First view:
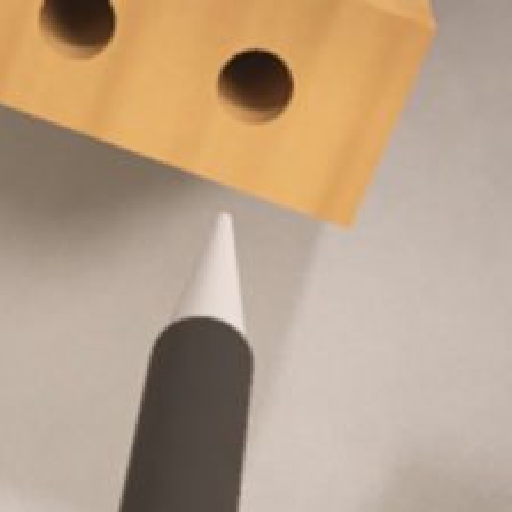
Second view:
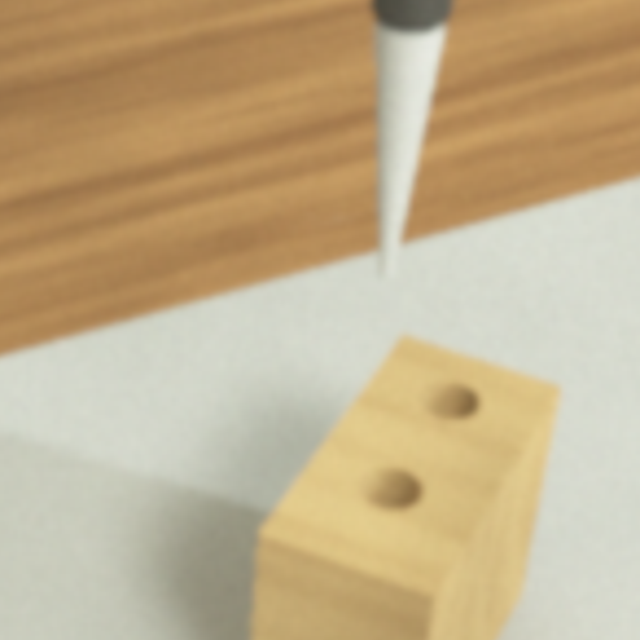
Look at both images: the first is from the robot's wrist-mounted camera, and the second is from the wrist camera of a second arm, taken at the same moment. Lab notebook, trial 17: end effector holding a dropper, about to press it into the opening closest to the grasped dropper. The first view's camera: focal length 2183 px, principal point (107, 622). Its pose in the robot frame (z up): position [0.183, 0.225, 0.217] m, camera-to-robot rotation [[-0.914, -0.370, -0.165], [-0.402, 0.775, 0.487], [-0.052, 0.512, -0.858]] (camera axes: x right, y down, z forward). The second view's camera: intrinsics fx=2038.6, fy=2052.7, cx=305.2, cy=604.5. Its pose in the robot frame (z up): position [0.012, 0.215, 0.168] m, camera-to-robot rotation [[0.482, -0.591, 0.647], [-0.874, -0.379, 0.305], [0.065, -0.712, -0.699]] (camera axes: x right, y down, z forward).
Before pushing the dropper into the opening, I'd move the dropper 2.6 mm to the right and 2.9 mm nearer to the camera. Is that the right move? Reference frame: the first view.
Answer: Not yet. Swing the dropper's tail end 2.8° to the right, pivoting on its leading end. Then make that move, and slide it straight in.

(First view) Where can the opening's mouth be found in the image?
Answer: (255, 87)

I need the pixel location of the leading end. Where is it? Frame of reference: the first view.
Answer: (223, 220)

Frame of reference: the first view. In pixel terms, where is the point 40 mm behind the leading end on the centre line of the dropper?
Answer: (187, 457)

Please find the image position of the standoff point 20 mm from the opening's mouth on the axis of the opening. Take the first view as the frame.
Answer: (256, 165)

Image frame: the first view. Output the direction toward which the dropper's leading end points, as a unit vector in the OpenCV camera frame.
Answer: [0.10, -0.52, 0.85]

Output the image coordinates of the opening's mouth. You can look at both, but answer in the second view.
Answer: (391, 488)

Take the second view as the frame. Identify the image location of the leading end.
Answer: (385, 273)

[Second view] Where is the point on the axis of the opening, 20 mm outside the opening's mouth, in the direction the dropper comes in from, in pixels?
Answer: (411, 329)

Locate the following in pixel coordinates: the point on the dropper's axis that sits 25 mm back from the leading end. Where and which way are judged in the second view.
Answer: (410, 24)

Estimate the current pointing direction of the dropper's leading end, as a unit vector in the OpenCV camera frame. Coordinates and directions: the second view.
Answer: [-0.06, 0.75, 0.66]

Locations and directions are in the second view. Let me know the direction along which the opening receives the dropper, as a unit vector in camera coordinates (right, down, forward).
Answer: [-0.07, 0.71, 0.70]

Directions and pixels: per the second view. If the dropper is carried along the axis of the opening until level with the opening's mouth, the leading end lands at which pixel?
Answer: (363, 469)

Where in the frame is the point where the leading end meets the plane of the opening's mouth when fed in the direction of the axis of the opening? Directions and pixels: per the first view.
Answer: (225, 120)

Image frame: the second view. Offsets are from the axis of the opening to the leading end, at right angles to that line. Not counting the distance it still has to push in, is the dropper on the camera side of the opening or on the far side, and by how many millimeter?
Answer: On the far side, 2.4 mm.

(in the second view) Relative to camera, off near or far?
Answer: Far

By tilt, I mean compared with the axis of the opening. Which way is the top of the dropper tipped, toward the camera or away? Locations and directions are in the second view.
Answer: away

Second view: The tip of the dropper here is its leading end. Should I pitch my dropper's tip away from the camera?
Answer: Yes.
